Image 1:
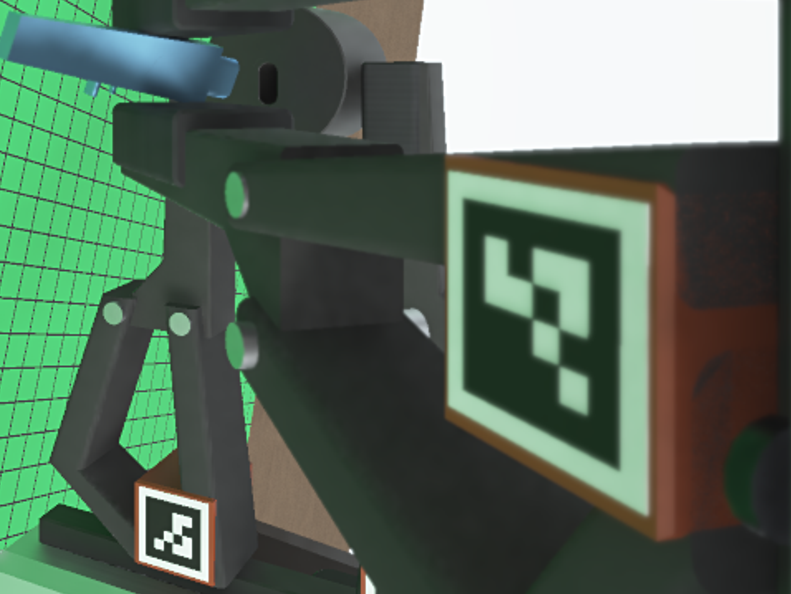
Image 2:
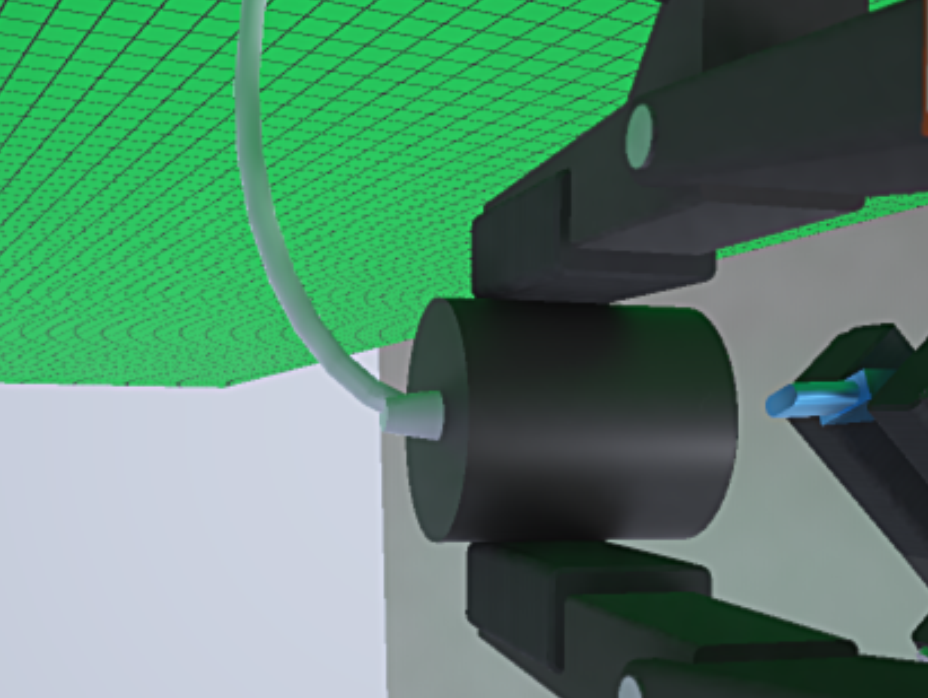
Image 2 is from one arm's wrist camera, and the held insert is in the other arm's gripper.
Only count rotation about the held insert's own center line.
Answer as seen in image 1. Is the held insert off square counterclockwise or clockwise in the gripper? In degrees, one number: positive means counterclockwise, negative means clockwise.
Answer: -19

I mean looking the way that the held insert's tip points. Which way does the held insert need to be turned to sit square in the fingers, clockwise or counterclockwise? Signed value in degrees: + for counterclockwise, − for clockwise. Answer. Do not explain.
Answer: 19

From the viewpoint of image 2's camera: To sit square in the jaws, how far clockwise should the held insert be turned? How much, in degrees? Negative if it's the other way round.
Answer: 19

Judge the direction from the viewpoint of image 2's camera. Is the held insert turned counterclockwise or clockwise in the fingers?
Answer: counterclockwise

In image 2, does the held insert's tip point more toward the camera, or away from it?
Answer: toward
